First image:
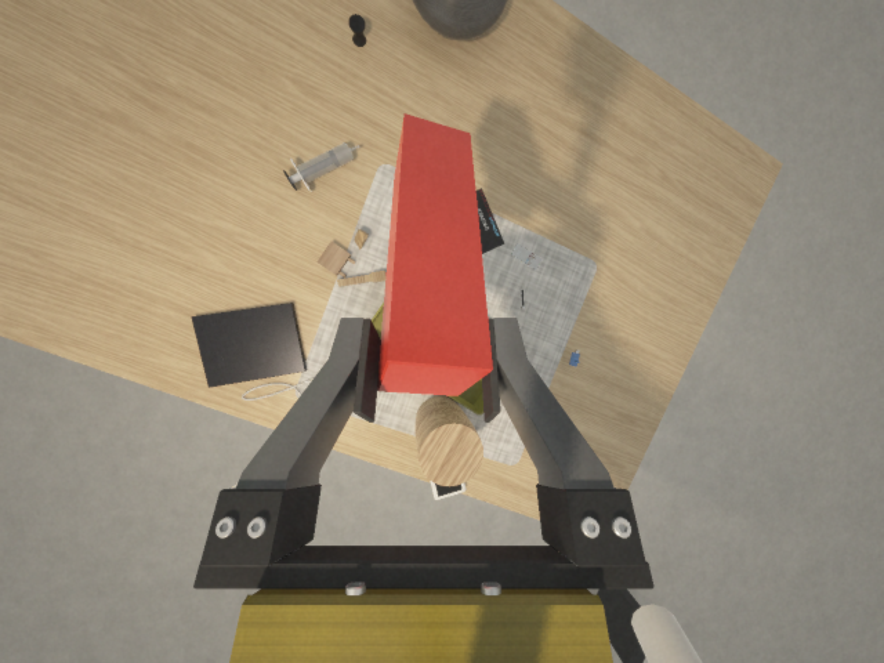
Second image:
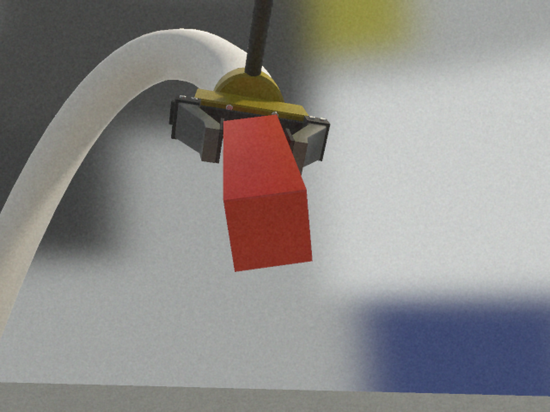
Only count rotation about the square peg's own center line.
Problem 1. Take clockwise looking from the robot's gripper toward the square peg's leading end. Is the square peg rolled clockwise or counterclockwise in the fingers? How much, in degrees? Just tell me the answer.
clockwise, 16 deg
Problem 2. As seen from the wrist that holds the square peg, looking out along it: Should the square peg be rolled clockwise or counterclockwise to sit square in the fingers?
counterclockwise
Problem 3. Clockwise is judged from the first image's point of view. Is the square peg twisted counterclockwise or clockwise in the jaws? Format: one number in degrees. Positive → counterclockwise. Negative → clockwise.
-16
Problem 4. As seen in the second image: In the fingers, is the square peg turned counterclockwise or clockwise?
counterclockwise
